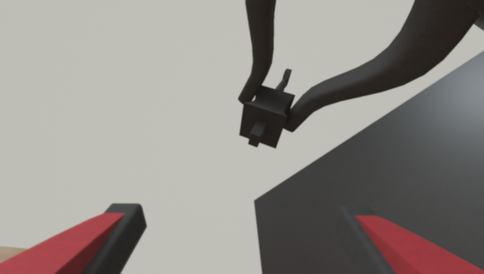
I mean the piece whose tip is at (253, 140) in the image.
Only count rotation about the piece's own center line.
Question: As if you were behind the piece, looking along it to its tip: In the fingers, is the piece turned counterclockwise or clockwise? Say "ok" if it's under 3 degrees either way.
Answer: clockwise
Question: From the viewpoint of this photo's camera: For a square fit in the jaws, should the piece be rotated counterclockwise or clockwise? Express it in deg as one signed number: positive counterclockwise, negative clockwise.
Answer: -18
